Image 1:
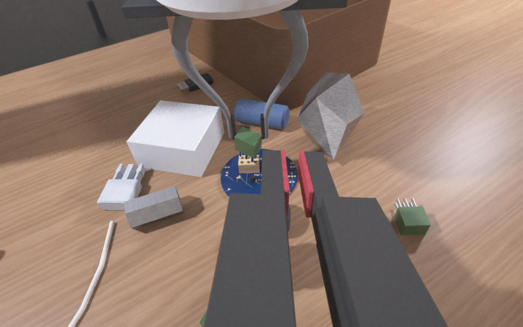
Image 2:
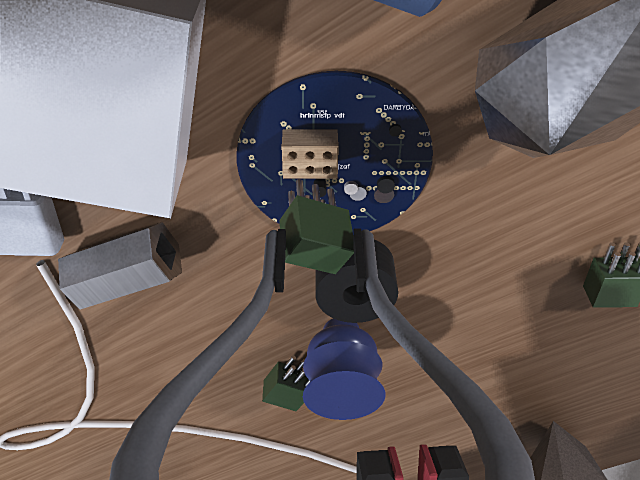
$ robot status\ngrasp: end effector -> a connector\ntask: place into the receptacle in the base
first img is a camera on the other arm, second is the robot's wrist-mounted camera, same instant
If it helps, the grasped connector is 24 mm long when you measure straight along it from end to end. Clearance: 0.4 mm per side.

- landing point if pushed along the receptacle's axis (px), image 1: (248, 163)
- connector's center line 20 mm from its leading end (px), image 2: (318, 246)
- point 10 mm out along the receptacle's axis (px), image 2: (310, 183)
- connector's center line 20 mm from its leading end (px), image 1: (248, 139)
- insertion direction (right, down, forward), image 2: [-0.01, -0.66, 0.75]
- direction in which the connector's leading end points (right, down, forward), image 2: [-0.10, -0.78, 0.62]
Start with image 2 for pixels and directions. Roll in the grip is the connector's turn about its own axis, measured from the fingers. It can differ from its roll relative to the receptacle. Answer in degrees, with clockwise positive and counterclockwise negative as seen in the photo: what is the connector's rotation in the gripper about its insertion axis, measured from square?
+28°
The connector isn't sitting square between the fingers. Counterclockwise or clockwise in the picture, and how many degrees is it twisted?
Clockwise, 28°
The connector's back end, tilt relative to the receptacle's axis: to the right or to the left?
right
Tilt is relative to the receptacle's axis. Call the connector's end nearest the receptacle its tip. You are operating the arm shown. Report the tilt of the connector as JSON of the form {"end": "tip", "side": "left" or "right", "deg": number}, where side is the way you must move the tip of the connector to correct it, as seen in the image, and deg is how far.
{"end": "tip", "side": "right", "deg": 6}
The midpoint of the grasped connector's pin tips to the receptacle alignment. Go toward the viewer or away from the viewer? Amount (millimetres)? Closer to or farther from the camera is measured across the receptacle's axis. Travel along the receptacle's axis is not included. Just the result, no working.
toward, 4.4 mm
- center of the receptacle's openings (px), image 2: (310, 163)
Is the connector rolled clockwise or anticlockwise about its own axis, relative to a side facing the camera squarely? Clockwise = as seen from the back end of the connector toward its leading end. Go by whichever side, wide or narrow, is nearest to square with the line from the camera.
clockwise
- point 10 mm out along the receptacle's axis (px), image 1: (247, 150)
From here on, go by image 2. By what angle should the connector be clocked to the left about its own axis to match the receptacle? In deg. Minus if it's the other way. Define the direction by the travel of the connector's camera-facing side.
+27
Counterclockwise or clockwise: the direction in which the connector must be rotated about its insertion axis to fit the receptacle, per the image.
counterclockwise
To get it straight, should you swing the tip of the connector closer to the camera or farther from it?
farther
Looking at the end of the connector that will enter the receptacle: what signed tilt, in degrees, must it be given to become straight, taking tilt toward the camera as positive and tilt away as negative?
-10°
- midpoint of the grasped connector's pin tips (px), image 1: (248, 155)
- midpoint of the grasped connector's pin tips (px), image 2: (310, 191)
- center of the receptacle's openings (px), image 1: (248, 159)
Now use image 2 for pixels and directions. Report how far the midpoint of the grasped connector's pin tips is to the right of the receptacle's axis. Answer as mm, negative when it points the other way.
+0.3
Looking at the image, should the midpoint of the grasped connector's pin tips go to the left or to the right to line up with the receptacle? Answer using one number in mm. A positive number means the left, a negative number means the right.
+0.3
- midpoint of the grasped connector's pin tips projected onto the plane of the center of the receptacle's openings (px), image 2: (311, 175)
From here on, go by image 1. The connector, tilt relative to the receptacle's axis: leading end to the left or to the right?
left
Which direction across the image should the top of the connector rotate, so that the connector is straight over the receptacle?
Left
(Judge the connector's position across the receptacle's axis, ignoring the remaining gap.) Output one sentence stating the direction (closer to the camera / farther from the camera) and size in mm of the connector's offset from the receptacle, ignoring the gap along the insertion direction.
The connector is 4.4 mm closer to the camera.
